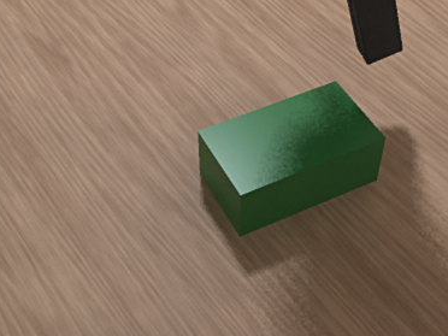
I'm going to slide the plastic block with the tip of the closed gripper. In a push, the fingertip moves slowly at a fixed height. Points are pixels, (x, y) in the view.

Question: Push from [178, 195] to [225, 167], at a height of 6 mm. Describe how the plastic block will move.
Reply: It slides, and turns clockwise by about 15° (seen from above).
